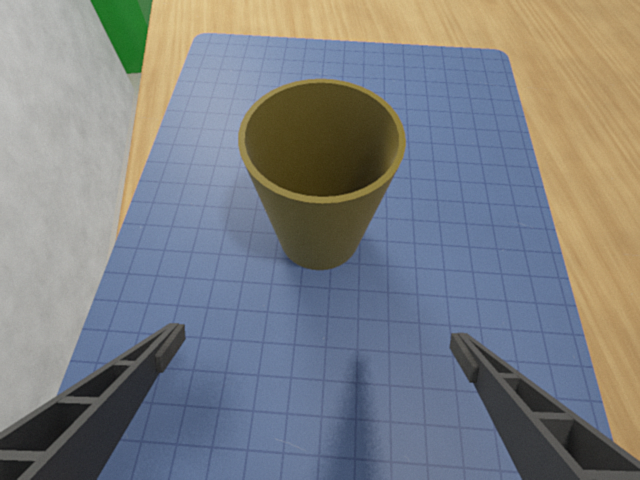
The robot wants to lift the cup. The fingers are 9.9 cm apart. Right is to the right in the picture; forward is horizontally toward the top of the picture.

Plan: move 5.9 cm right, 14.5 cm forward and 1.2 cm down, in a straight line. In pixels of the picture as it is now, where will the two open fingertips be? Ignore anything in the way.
(335, 95) and (502, 101)

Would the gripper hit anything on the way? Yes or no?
Yes

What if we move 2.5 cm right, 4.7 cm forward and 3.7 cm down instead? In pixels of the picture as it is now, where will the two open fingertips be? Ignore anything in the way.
(269, 262) and (459, 268)

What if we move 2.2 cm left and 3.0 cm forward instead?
(145, 258) and (384, 265)
